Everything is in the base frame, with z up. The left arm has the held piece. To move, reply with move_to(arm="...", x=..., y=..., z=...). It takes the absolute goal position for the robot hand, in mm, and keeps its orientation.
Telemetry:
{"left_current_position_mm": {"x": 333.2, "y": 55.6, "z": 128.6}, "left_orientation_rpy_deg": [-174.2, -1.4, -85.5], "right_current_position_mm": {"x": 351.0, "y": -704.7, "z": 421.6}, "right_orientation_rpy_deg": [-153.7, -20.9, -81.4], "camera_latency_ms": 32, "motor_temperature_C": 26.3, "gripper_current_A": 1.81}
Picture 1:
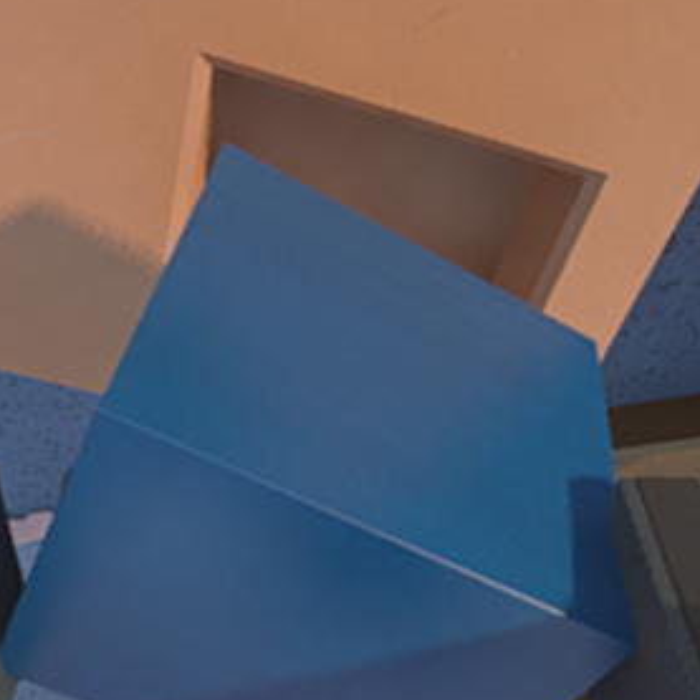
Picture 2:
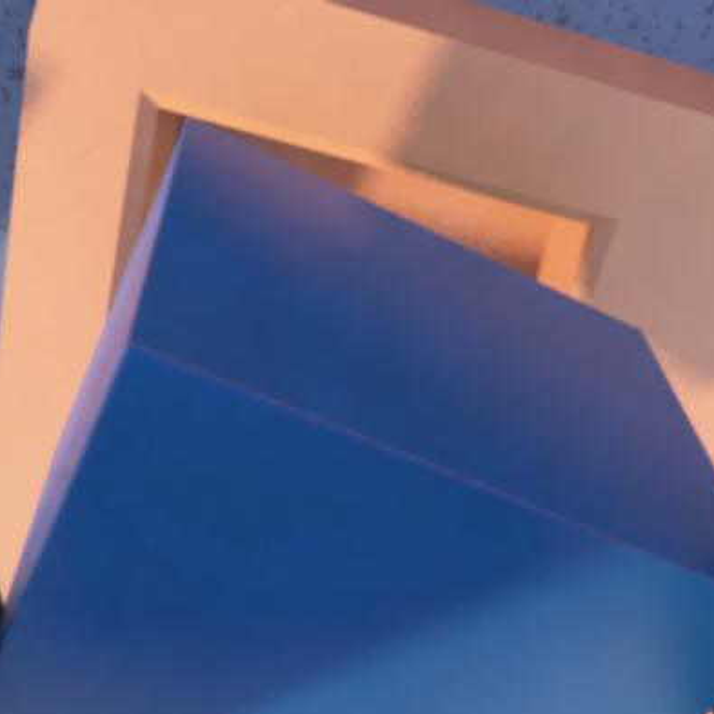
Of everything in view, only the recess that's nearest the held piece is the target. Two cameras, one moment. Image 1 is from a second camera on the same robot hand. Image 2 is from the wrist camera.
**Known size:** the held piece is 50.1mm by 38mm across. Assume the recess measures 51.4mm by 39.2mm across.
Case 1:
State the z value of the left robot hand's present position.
128.6
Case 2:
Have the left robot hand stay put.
move_to(arm="left", x=333.2, y=55.6, z=128.6)
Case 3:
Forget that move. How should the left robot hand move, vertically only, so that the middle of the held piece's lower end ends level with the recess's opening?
move_to(arm="left", x=333.2, y=55.6, z=107.5)
